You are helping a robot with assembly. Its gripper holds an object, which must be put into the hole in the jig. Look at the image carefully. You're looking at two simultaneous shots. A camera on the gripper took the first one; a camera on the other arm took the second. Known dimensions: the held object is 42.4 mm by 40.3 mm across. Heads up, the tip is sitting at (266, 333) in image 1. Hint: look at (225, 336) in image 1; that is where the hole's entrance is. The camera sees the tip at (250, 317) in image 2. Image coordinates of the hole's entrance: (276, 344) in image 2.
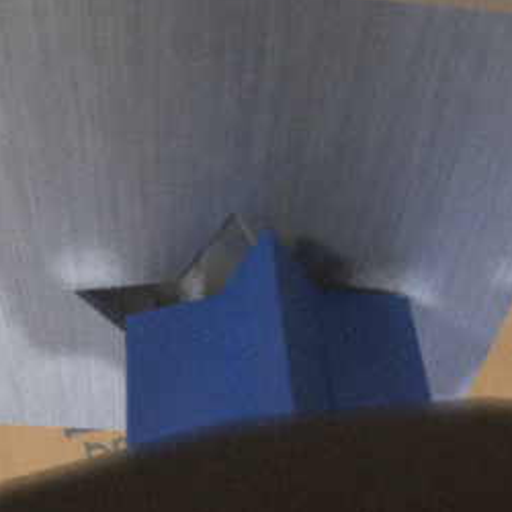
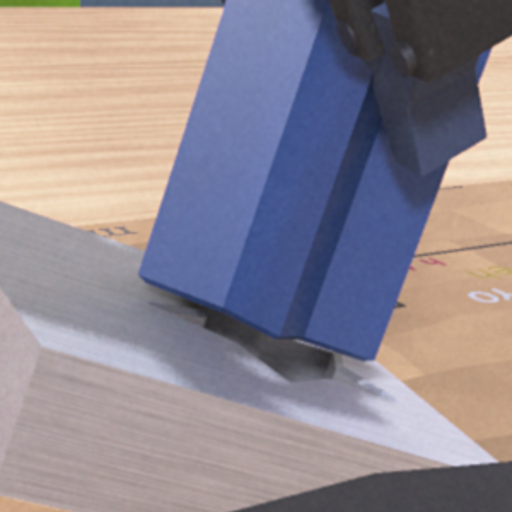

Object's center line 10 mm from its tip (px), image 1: (272, 384)
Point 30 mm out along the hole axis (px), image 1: (221, 495)
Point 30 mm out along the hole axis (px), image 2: (344, 172)
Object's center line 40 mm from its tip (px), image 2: (332, 82)
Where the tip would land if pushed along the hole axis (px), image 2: (247, 326)
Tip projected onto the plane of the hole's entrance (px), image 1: (266, 325)

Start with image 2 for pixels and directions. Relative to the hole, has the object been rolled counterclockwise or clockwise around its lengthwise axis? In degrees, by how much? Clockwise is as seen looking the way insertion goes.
Counterclockwise, 5°

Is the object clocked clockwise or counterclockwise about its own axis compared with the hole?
Counterclockwise

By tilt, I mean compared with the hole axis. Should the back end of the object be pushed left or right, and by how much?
Right, 2°

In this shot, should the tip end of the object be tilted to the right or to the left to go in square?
It should be tilted to the left.

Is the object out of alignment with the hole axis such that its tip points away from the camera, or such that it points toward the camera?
Toward

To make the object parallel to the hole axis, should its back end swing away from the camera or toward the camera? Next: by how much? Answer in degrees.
Toward, 5°

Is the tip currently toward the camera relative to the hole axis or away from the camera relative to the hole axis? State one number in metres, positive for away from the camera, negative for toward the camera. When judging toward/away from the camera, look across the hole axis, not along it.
0.0042

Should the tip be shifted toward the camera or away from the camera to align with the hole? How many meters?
Toward, 0.0042 m

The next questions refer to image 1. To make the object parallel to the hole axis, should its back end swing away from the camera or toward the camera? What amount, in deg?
Toward, 1°

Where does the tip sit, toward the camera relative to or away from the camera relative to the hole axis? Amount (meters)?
Toward, 0.0026 m

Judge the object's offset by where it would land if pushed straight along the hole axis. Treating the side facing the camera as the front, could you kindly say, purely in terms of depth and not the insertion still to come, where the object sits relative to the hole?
In front of it
